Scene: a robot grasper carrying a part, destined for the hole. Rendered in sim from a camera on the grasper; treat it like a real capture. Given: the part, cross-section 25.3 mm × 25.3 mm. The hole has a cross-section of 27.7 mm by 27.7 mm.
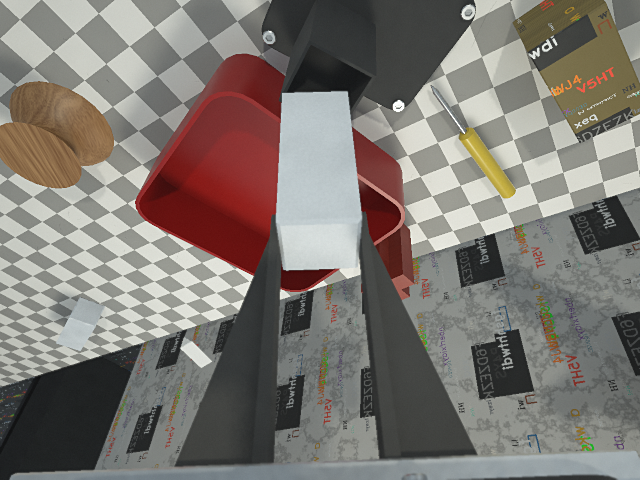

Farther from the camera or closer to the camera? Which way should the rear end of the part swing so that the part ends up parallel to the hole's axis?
Closer
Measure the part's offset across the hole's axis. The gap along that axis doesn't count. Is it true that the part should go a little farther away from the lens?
No
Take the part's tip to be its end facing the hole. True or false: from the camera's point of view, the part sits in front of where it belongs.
False
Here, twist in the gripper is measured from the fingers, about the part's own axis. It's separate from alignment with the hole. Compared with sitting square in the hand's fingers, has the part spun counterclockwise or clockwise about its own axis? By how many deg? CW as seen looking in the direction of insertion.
0 deg
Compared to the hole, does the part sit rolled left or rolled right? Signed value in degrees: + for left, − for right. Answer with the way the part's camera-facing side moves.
28
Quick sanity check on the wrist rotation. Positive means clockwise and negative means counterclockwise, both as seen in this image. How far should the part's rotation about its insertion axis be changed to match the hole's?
28°
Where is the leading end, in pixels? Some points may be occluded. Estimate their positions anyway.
(315, 117)
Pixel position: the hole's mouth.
(326, 89)
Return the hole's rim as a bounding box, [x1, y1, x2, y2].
[282, 44, 372, 127]
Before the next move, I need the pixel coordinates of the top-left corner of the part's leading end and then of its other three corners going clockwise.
(285, 93), (344, 92), (343, 139), (289, 140)
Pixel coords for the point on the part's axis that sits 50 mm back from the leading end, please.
(318, 207)
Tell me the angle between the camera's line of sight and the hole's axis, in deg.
30 deg
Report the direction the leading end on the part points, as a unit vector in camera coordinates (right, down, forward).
[-0.03, -0.77, 0.64]
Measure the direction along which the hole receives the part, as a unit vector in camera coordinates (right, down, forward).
[0.07, -0.74, 0.67]
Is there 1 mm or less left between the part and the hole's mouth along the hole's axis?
No
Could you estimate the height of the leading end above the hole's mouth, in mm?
11 mm
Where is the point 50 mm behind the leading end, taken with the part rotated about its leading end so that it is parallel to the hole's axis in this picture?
(303, 201)
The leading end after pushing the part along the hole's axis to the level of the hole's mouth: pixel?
(317, 102)
